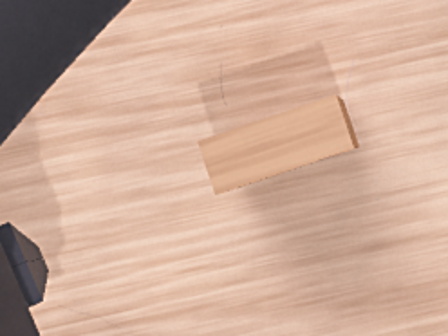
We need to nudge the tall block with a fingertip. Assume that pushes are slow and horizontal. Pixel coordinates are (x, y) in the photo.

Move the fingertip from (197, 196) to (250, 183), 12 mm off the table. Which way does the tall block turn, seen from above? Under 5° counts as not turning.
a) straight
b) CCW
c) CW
b
